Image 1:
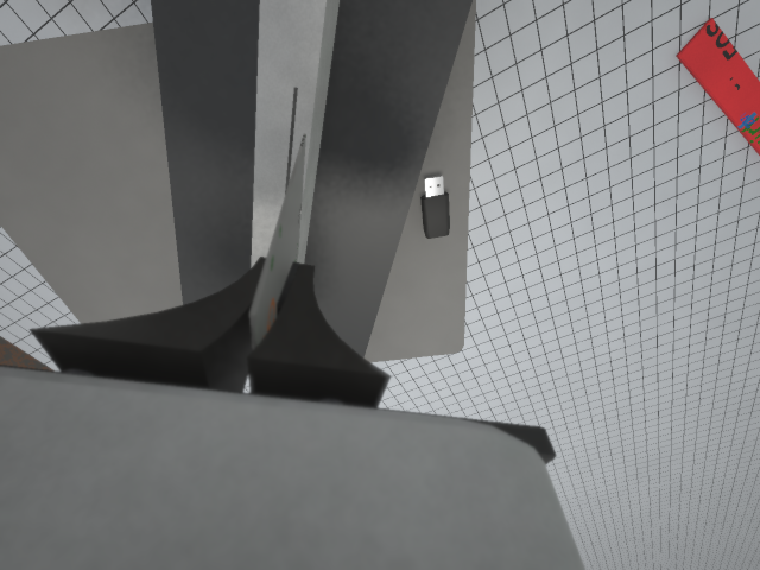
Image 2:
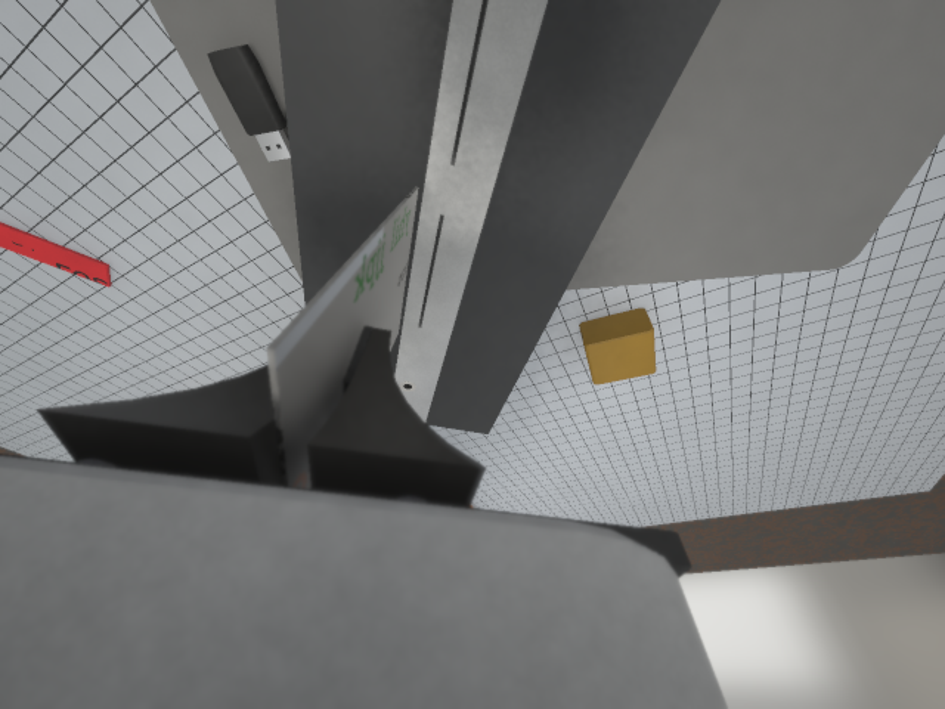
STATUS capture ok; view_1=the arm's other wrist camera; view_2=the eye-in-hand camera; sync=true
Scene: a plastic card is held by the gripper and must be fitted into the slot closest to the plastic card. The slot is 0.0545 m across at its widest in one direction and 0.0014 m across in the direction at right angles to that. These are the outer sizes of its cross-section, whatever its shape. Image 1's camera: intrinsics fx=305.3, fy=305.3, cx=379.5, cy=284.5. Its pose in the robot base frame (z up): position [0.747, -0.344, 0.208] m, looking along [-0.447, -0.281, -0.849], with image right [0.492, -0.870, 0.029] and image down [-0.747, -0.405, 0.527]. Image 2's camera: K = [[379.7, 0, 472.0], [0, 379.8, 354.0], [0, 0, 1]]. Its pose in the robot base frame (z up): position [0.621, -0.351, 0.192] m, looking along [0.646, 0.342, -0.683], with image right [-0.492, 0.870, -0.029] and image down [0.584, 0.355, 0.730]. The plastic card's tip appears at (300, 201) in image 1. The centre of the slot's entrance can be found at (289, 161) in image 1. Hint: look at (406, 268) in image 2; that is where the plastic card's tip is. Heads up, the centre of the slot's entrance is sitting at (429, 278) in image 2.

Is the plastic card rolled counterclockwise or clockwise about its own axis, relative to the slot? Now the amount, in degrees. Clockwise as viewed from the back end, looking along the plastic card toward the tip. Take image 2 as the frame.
Counterclockwise, 2°
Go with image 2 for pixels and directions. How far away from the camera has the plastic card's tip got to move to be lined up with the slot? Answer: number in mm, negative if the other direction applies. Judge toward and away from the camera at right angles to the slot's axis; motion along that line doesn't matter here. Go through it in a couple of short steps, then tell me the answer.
Image 2: tip at (406, 268), slot at (429, 278)
Image 1: tip at (300, 201), slot at (289, 161)
Let g be the gap along the axis, d the offset away from image 2's camera, and s the offset to the right in image 2
s ≈ -9.0 mm
In image 2 it looks -1.7 mm out along the axis: 0.59 g + 0.8 d + 0.04 s = -1.7
In image 1 it looks 6.9 mm out along the axis: 0.29 g - 0.74 d + 0.61 s = 6.9
Solving: g = 13.3 mm, d = -11.5 mm
=> 11.5
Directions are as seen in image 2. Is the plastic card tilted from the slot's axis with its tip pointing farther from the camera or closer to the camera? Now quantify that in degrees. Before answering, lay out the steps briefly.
Tip at (406, 268)
50 mm back along its center line: (358, 352)
If it were straight, that would be at (376, 381)
The difference has a component of 21.9 px closer to the camera
At about 2.57 px/mm, that's 21.9 / 2.57 = 8.5 mm
Its back end leans asin(8.5 / 50) = 10° that way, so its tip points farther from the camera
=> Farther, 10°
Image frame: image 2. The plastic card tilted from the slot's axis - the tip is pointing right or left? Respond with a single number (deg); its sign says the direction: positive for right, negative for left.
6
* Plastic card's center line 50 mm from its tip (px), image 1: (283, 283)
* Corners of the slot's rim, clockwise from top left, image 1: (293, 89), (297, 90), (285, 219), (282, 218)
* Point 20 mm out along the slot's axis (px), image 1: (277, 170)
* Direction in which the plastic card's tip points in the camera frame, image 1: [-0.09, -0.68, 0.73]
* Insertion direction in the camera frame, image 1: [-0.03, -0.53, 0.85]
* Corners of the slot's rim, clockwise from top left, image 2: (439, 216), (443, 217), (421, 326), (418, 325)
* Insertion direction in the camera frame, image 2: [0.03, -0.73, 0.68]
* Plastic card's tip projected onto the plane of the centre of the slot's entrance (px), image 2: (411, 247)
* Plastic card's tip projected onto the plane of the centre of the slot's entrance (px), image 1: (306, 193)
